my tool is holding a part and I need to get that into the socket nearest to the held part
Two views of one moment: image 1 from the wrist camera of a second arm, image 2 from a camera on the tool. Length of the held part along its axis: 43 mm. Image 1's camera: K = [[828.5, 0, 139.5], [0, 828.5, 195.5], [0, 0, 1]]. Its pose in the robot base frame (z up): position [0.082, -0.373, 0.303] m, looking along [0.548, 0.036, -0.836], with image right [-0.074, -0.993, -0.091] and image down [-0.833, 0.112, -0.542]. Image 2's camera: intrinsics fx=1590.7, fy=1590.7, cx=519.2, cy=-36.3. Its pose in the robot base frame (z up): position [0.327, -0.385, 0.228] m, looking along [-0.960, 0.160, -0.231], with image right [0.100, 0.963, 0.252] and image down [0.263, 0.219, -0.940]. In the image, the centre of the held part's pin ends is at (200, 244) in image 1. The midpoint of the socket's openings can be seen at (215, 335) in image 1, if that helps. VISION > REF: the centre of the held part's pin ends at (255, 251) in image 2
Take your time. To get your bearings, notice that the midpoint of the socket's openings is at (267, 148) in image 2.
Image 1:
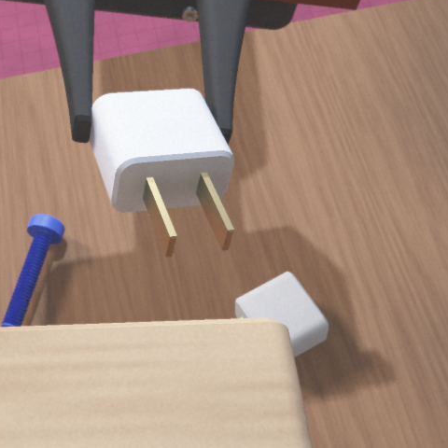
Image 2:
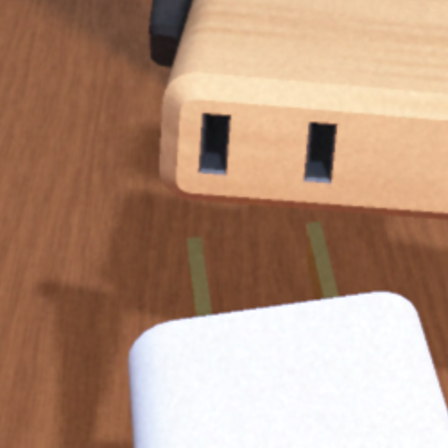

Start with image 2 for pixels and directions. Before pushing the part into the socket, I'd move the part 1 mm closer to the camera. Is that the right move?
No. Tilt the part's back end 11.9 degrees left and 4.4 degrees closer to the camera, pivoting on its tip. Turn it 6.4 degrees clockwise, as seen from its back end. Then make that move, and push it straight in.
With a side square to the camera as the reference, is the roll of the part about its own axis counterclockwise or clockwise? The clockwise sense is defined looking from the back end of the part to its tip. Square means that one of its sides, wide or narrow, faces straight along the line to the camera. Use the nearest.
Clockwise
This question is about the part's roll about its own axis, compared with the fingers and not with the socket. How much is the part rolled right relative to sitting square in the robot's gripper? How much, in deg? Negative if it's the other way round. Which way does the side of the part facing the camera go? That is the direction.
0.9
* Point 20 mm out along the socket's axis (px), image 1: (203, 251)
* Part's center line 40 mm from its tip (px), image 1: (148, 124)
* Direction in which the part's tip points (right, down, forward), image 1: [0.26, 0.68, -0.68]
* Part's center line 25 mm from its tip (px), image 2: (285, 413)
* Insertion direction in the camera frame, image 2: [-0.07, -0.37, 0.93]
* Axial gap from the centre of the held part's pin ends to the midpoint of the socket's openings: 22 mm
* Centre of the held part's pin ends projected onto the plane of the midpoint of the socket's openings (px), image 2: (270, 153)
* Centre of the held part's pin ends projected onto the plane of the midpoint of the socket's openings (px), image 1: (213, 337)
